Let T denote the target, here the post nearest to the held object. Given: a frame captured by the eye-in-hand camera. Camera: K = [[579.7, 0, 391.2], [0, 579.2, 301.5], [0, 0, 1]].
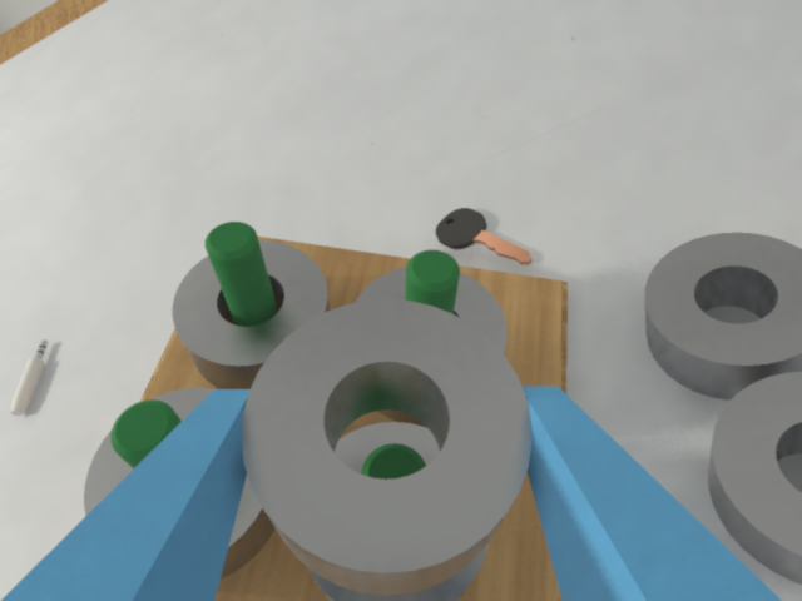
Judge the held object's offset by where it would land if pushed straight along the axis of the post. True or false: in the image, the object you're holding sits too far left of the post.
True
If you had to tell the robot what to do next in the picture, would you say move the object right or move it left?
I'd say move it right.
